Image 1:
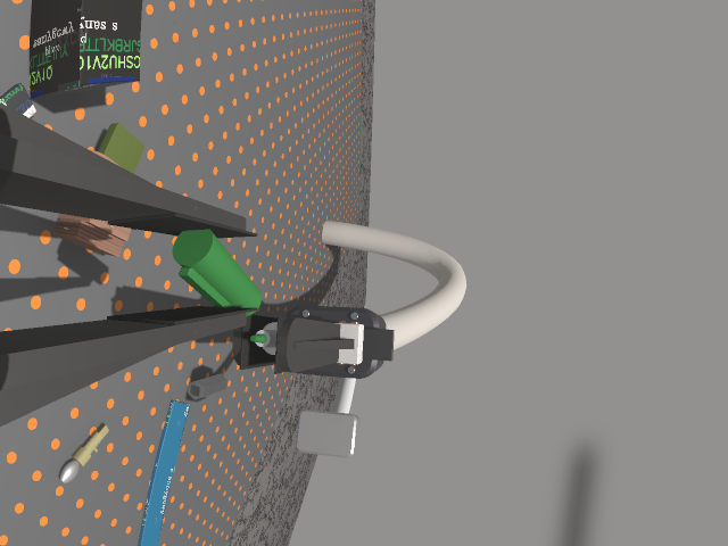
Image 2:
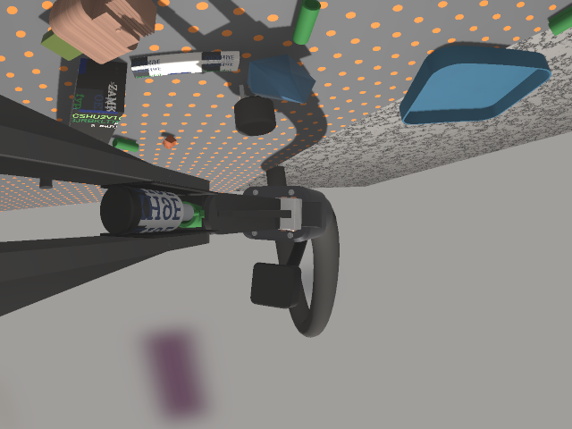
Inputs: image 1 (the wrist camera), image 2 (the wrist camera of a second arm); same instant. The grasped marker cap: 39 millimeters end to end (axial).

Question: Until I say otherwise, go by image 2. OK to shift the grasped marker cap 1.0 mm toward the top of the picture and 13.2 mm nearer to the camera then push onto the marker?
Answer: Not yet. Swing the grasped marker cap's rear end 17° nearer to the camera, pivoting on its leading end. Then make that move, and guide it straight on.

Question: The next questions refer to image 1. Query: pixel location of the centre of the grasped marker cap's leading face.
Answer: (245, 300)

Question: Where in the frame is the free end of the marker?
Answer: (253, 338)

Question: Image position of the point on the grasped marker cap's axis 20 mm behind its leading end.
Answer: (221, 275)

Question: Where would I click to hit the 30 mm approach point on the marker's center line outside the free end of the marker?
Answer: (211, 337)

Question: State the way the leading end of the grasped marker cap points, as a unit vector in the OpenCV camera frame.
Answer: [0.12, 0.43, 0.89]

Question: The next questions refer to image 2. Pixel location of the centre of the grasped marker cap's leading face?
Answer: (183, 214)

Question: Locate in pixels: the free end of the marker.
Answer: (197, 212)

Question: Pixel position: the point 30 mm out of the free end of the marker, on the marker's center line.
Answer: (225, 213)

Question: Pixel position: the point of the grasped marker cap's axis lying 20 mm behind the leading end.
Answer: (193, 215)

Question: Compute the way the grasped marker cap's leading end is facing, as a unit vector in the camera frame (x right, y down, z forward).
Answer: [0.04, -0.02, -1.00]

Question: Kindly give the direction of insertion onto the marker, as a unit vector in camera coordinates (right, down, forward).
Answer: [-0.24, 0.00, -0.97]

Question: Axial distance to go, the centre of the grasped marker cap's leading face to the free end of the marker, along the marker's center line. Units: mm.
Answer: 10.2 mm

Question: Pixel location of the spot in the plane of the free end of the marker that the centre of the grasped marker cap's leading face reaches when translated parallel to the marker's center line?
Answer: (172, 214)

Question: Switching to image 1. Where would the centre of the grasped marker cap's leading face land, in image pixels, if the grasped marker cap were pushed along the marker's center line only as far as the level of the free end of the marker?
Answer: (257, 303)
